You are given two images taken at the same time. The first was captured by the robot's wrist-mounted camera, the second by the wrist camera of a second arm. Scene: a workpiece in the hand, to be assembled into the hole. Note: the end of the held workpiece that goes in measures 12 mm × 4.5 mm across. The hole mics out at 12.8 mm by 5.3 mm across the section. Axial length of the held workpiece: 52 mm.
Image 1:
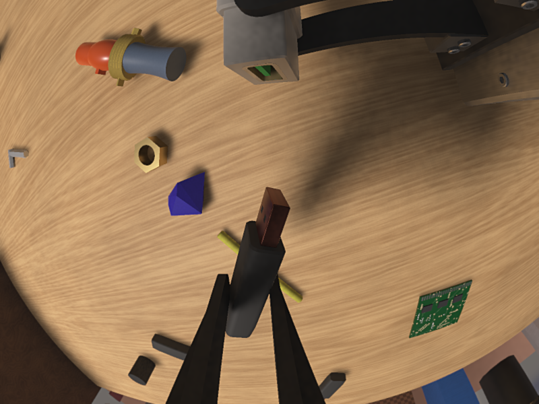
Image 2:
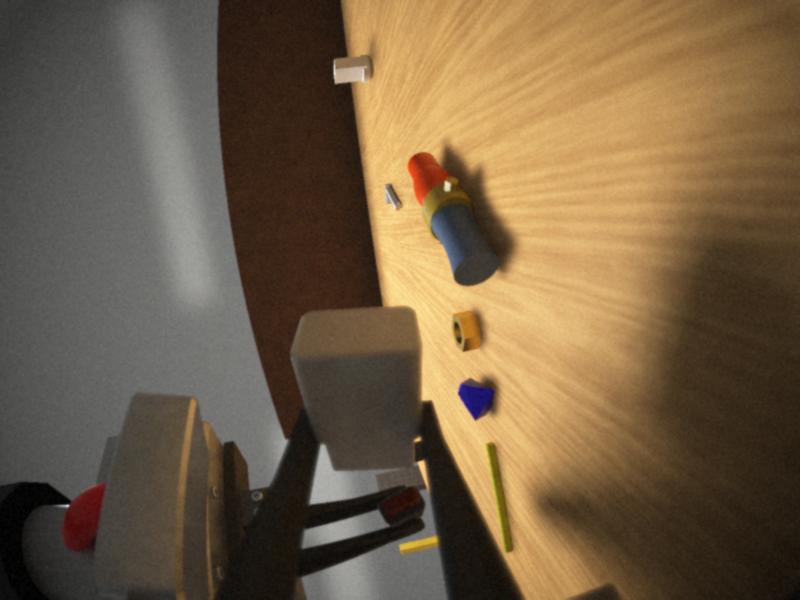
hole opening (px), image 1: (266, 73)
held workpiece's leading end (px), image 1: (277, 196)
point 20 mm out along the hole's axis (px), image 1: (270, 160)
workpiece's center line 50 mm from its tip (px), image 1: (238, 318)
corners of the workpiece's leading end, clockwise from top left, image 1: (265, 186), (281, 189), (291, 207), (273, 204)
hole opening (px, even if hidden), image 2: (373, 450)
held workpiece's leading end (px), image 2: (400, 500)
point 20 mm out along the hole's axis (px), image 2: (379, 487)
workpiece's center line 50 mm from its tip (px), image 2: (404, 514)
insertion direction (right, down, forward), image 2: [-0.03, -0.86, -0.51]
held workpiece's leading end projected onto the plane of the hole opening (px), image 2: (396, 449)
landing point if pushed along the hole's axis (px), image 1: (273, 79)
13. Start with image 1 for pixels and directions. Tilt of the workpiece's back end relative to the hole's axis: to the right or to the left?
left
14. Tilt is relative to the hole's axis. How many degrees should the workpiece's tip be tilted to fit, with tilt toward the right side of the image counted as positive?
-18°
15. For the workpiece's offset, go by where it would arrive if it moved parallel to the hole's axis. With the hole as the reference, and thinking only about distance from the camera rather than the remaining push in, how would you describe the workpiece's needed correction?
Closer to the camera
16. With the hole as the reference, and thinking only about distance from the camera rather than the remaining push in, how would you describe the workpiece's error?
Further from the camera than the target
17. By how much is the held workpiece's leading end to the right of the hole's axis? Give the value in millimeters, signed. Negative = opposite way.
1
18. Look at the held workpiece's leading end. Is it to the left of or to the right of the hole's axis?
right
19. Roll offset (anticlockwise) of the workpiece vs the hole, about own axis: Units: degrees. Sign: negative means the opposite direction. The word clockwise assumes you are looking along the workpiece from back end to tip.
-24
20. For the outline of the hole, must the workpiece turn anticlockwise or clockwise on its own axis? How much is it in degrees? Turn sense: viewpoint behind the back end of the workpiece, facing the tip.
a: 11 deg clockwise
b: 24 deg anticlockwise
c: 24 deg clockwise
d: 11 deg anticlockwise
b
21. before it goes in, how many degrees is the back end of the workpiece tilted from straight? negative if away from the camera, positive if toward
-6°
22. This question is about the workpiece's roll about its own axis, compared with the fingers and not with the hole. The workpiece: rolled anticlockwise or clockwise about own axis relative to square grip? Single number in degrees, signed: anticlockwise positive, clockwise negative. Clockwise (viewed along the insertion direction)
-6
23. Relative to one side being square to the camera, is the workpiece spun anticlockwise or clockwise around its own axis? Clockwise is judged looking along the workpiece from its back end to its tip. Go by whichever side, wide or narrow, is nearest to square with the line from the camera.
clockwise
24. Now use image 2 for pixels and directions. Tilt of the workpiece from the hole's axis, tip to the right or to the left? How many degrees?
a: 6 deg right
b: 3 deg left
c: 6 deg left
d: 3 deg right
b
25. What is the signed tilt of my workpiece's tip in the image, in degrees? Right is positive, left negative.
-3°
